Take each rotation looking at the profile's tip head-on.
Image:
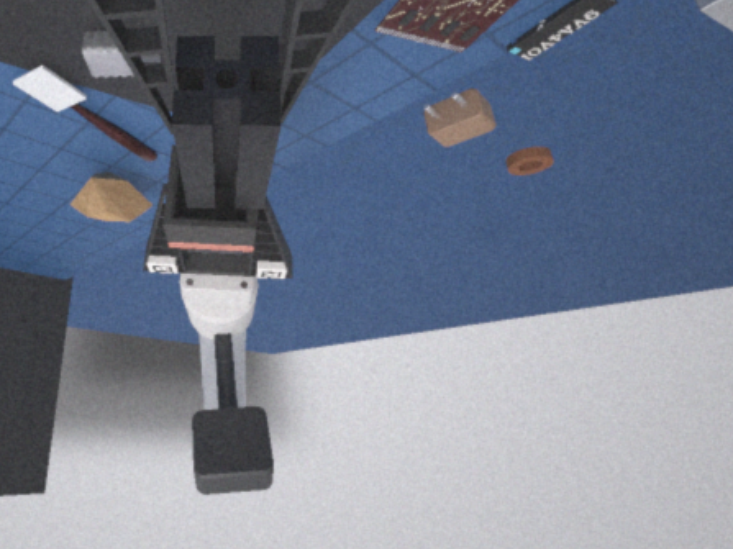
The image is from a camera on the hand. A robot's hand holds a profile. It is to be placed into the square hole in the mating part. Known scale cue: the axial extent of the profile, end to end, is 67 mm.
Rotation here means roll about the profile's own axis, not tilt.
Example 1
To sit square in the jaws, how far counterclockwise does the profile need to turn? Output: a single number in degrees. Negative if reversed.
-7.9
